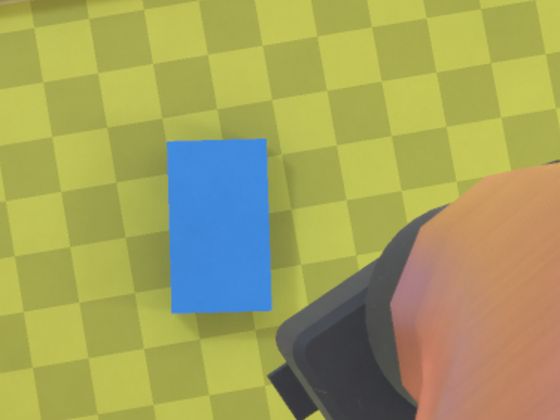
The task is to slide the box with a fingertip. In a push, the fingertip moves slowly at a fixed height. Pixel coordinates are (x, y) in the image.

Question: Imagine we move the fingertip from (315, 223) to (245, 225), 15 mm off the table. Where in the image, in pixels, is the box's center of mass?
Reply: (218, 226)

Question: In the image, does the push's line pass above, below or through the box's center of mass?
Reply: Through it

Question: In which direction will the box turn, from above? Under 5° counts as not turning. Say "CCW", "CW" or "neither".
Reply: neither
